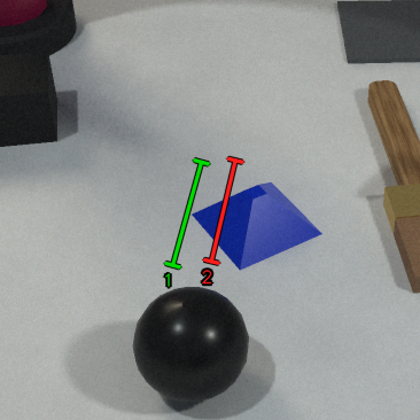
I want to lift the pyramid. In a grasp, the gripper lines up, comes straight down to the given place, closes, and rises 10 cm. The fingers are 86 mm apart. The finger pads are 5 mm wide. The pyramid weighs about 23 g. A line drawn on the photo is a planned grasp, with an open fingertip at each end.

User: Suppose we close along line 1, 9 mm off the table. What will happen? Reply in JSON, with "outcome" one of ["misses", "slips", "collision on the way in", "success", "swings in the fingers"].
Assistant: {"outcome": "misses"}
